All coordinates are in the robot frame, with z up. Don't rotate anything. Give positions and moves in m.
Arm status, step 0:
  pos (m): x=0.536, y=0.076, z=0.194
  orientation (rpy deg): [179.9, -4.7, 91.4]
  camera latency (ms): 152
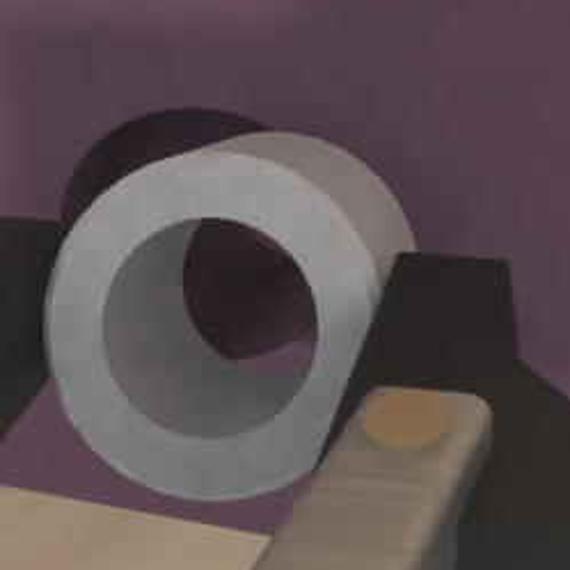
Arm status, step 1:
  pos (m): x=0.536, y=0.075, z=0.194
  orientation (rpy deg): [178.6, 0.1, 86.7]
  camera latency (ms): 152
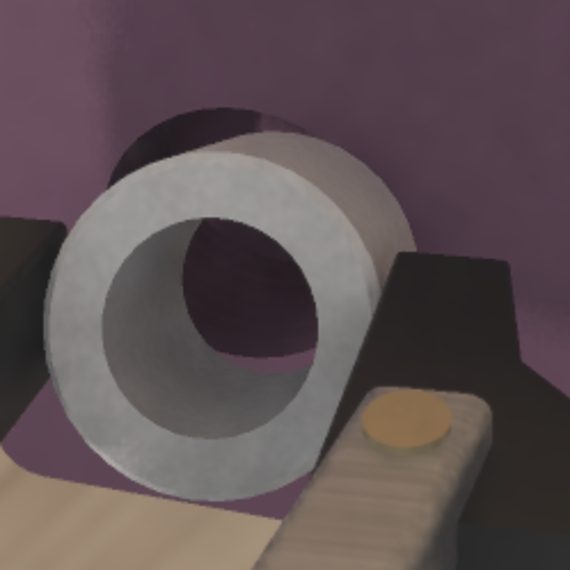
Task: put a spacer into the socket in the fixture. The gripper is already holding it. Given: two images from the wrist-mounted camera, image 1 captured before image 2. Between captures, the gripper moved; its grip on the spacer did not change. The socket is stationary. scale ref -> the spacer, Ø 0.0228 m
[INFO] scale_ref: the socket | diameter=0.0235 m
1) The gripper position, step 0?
x=0.536, y=0.076, z=0.194
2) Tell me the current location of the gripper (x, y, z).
x=0.536, y=0.075, z=0.194
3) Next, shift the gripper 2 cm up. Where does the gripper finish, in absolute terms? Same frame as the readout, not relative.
x=0.536, y=0.075, z=0.214
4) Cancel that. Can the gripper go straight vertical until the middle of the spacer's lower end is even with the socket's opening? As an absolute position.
x=0.536, y=0.075, z=0.188
